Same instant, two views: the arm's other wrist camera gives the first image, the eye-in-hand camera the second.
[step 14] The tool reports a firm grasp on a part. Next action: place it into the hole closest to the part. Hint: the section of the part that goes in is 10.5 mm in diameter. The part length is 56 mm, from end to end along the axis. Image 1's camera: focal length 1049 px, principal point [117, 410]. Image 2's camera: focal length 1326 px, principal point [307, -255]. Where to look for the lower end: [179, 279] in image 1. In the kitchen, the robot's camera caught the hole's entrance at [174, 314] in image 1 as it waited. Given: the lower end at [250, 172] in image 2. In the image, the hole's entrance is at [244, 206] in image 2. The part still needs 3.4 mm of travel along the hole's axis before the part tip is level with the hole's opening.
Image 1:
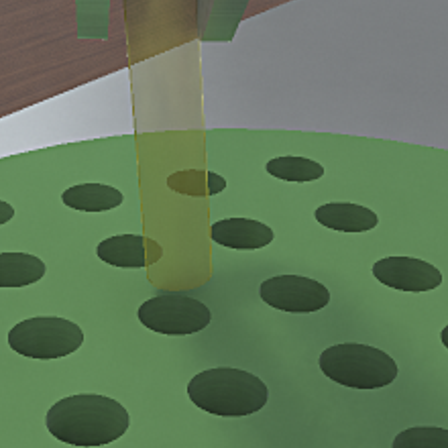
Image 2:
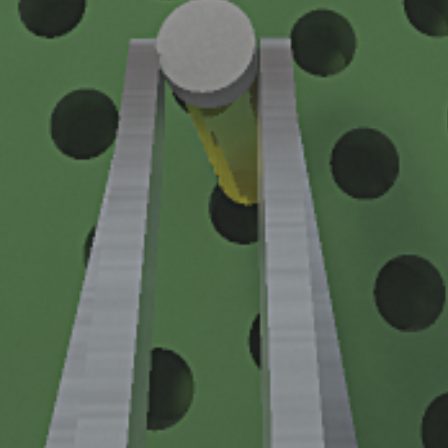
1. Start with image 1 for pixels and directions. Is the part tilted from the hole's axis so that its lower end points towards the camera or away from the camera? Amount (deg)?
Towards, 10°

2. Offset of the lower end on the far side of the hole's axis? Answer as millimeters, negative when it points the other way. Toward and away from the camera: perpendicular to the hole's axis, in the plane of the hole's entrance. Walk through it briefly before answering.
Lower end at [179, 279], hole at [174, 314]
Gap along the axis ≈ 3.4 mm
Pushed straight in, it lands at [178, 297]
Its miss has a component of 16.9 px away from the camera
Scale that way ≈ 3.38 px/mm
Offset = 16.9 / 3.38 = 5.0 mm
Final answer: 5.0

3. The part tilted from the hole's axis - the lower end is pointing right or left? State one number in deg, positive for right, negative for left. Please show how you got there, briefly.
Lower end at [179, 279]
30 mm back along its center line: [166, 86]
If it were straight, that would be at [191, 96]
The difference has a component of 25.9 px left
At about 6.96 px/mm, that's 25.9 / 6.96 = 3.7 mm
Its upper end leans asin(3.7 / 30) = 7° that way, so its lower end points right
Final answer: 7
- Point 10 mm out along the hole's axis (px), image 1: [177, 259]
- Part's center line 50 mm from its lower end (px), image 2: [211, 61]
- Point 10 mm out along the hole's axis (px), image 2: [244, 201]
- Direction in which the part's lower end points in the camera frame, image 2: [0.07, 0.56, 0.83]
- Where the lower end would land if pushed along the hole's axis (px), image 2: [250, 175]
